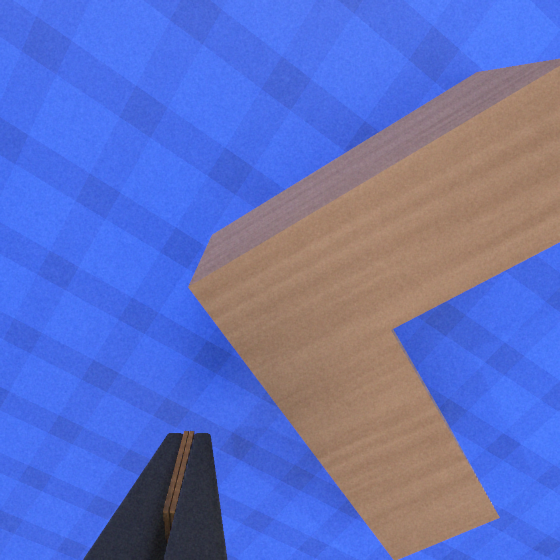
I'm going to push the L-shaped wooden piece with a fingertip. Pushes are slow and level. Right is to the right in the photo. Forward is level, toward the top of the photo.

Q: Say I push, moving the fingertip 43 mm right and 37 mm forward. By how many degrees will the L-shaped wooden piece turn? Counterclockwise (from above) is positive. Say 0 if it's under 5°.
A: 0
